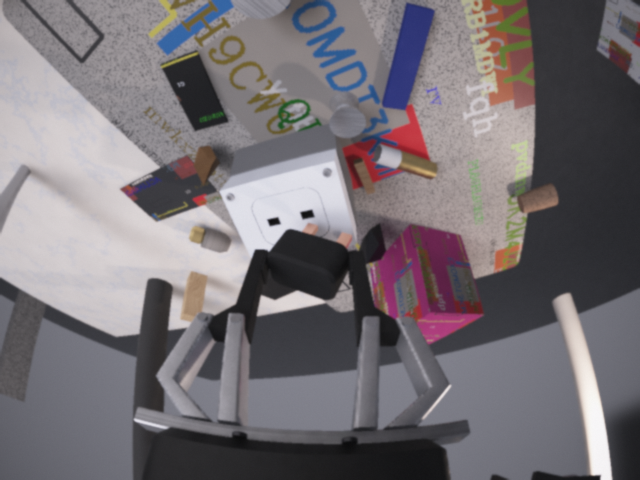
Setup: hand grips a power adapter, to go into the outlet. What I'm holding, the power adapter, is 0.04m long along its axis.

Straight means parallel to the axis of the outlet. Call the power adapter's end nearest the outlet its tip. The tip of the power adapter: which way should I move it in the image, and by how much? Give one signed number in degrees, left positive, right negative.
18°

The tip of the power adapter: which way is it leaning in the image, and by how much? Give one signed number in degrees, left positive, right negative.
-18°

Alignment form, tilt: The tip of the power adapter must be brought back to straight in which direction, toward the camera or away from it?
The tip must be brought back 13° away from the camera.

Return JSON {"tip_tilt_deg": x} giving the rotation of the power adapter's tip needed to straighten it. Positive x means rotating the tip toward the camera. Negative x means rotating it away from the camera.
{"tip_tilt_deg": -13}

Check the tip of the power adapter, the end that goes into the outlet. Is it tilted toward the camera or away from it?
Toward the camera

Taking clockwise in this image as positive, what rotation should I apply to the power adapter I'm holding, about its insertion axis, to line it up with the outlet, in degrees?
-17°

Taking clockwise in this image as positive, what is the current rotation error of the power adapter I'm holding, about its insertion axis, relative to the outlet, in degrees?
+17°

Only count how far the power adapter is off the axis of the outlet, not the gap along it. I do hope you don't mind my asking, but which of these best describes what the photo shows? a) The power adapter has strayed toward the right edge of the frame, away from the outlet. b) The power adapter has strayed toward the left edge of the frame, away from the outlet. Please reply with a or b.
a

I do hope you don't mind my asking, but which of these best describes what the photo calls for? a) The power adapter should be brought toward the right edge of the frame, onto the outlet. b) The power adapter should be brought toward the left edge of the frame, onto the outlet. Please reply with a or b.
b
